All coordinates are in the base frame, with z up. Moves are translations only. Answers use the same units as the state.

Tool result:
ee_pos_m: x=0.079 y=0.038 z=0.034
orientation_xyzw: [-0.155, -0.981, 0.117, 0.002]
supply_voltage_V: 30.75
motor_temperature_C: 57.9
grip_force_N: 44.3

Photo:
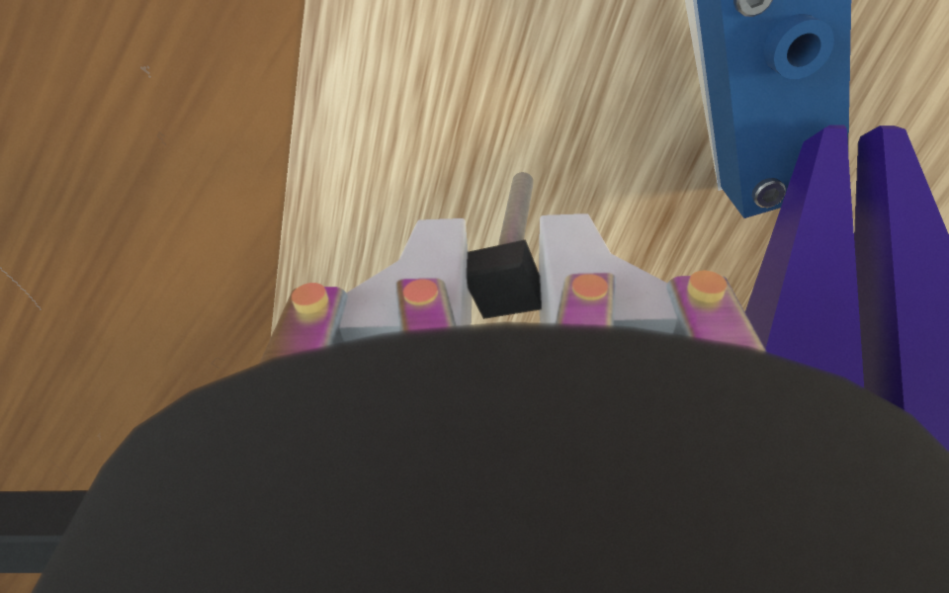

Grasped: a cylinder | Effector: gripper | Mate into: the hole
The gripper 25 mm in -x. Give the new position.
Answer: x=0.054 y=0.038 z=0.034
